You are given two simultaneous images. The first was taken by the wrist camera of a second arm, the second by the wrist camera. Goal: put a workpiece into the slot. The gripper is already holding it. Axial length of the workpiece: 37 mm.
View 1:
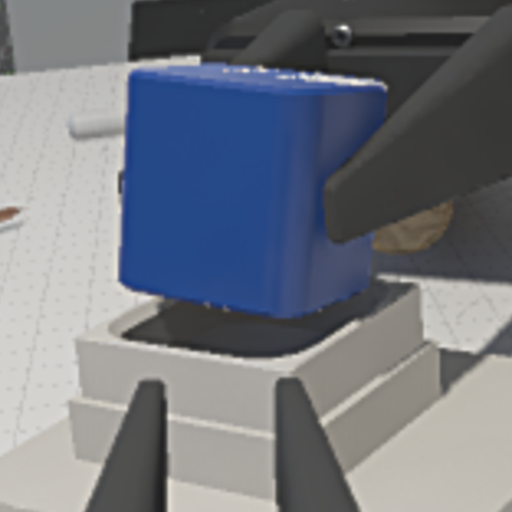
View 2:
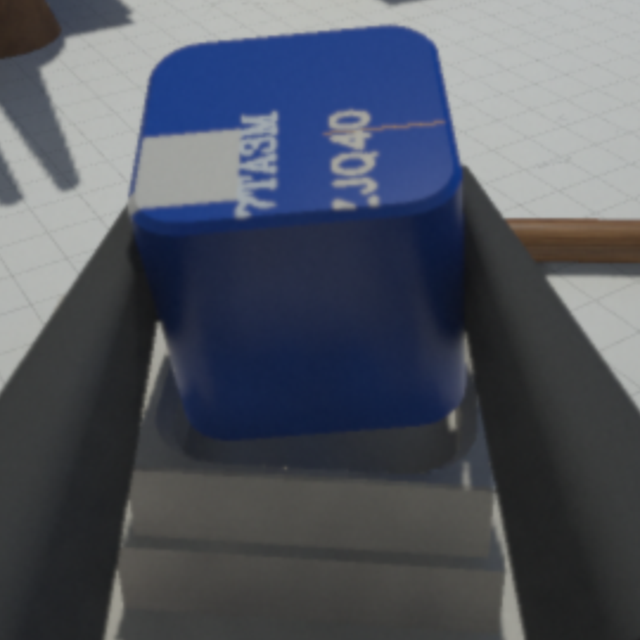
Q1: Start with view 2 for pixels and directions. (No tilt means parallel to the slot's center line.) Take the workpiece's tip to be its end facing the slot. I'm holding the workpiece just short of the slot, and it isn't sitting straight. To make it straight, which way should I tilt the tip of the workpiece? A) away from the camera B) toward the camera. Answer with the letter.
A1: B

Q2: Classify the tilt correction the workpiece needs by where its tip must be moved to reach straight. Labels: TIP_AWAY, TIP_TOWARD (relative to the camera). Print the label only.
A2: TIP_TOWARD

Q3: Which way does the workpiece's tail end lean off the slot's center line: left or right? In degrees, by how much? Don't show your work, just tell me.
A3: Left, 5 degrees

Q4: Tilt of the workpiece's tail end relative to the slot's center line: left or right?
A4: Left

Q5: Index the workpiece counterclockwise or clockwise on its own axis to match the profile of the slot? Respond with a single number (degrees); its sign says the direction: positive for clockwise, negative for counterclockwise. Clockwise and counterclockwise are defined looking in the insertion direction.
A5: 6

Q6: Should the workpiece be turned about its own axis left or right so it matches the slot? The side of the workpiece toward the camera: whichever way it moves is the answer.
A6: Left

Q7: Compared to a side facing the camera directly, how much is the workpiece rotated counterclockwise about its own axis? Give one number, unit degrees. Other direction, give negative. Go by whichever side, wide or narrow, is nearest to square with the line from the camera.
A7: -5
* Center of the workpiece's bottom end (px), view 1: (244, 288)
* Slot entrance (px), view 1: (250, 309)
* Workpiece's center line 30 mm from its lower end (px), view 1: (257, 117)
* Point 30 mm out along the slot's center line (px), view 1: (234, 143)
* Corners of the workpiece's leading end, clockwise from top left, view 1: (110, 287), (207, 260), (372, 288), (288, 321)
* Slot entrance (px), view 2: (322, 358)
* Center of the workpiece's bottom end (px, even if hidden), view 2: (322, 328)
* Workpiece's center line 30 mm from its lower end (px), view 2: (298, 160)
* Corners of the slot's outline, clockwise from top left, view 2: (212, 274), (456, 285), (464, 465), (159, 448)
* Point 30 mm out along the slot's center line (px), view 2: (321, 170)
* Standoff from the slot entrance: 0.4 cm
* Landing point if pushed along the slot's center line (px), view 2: (322, 353)
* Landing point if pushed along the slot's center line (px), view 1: (247, 311)
